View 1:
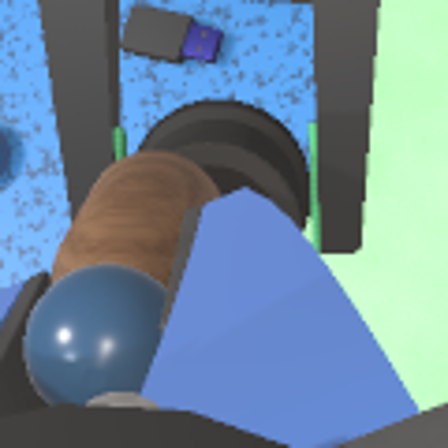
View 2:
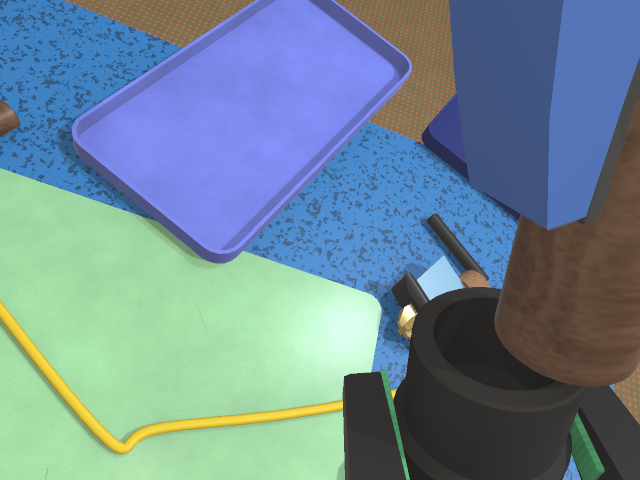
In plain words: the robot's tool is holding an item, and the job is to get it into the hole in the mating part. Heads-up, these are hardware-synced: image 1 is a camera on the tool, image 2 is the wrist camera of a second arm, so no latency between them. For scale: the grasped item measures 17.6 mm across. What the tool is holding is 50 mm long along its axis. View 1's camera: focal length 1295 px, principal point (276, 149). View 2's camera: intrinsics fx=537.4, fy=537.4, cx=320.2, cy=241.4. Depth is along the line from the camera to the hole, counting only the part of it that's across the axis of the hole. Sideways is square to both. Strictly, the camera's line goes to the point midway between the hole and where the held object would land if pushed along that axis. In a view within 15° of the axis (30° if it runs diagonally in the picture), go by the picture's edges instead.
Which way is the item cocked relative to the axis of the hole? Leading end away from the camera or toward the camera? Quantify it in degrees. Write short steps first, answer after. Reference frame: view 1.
If it were straight, the item would be seen about 17° from end-on
It's seen about 18° from end-on
Its back end leans 18 - 17 = 1° away from the camera, so its leading end points toward the camera
So: Toward, 1°
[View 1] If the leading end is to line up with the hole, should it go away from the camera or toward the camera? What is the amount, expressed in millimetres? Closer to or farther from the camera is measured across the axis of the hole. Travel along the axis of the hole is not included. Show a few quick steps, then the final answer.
View 1: leading end at (156, 215), hole at (211, 231)
View 2: leading end at (563, 337), hole at (499, 339)
Let g be the gap along the axis, d the offset away from view 1's camera, and s the offset to the right in view 1
s ≈ -7.4 mm
In view 1 it looks -0.7 mm out along the axis: 0.3 g + 0.95 d + 0.07 s = -0.7
In view 2 it looks 2.5 mm out along the axis: 0.75 g + 0.64 d - 0.15 s = 2.5
Solving: g = 2.8 mm, d = -1.1 mm
So: Away, 1.1 mm
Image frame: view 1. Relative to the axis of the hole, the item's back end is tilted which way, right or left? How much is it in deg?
Left, 1°
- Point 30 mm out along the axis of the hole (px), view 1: (195, 313)
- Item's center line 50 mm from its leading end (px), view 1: (94, 378)
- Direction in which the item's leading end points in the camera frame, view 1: [0.02, -0.25, 0.97]
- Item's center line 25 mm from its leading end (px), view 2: (624, 160)
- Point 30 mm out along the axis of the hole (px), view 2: (552, 133)
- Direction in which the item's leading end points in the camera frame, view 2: [-0.02, 0.84, 0.54]
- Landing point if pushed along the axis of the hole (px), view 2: (557, 352)
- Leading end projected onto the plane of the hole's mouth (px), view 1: (158, 209)
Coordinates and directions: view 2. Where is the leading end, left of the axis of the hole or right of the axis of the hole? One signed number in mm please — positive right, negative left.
7.4
